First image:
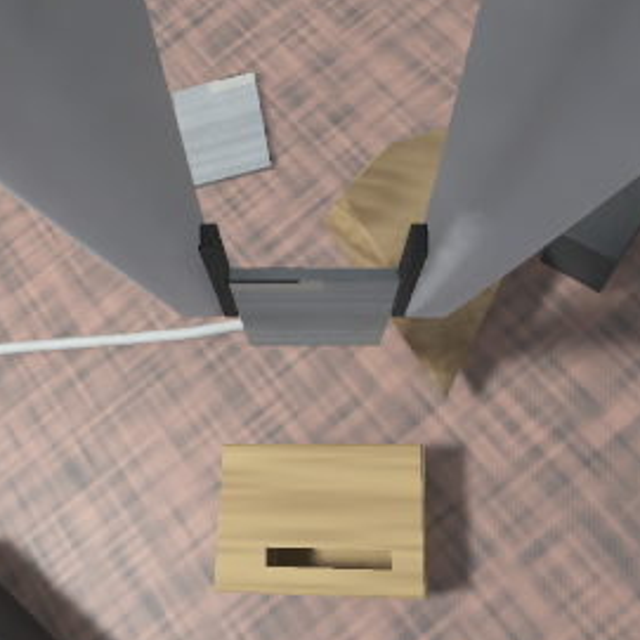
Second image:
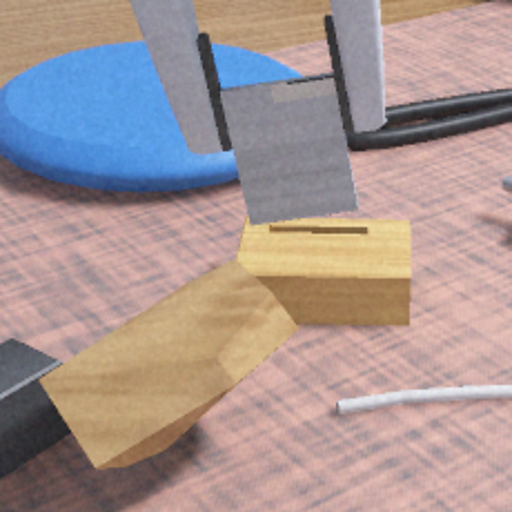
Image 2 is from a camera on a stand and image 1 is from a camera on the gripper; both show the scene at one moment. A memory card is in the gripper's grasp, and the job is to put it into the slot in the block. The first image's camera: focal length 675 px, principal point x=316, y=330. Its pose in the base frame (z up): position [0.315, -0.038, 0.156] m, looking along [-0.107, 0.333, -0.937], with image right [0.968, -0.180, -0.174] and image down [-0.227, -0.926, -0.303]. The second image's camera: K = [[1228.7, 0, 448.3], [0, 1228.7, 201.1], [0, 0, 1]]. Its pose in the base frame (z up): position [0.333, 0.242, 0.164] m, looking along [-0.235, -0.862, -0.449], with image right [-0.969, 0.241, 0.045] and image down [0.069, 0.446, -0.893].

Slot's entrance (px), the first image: x=327, y=558
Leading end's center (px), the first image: x=314, y=340
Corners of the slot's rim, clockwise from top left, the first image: x=266, y=547, x=391, y=550, x=391, y=570, x=265, y=566
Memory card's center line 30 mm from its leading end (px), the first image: x=314, y=279
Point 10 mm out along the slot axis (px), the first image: x=319, y=559
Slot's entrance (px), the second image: x=318, y=229
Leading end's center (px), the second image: x=304, y=216
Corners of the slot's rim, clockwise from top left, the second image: x=269, y=225, x=368, y=227, x=368, y=234, x=267, y=232
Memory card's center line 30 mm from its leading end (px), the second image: x=278, y=90
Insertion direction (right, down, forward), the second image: [-0.05, 0.89, 0.45]
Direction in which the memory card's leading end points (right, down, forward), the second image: [0.13, 0.88, 0.45]
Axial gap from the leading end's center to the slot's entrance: 2.39 cm
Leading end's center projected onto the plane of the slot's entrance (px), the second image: x=305, y=309
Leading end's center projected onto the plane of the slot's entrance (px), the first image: x=334, y=372
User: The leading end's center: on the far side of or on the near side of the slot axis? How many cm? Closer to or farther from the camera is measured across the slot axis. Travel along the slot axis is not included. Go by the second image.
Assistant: Near side, 3.84 cm
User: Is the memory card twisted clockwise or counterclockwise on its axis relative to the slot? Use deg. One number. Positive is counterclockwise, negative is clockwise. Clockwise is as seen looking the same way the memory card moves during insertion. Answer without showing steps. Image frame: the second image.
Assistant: 1
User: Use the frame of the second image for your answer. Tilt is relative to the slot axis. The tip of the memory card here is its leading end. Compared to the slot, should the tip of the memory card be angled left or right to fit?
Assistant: Left.
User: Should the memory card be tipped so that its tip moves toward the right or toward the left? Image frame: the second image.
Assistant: Its tip should move toward the left.
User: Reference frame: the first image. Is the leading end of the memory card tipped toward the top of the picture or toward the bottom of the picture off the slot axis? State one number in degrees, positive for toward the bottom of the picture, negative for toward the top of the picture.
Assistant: 0
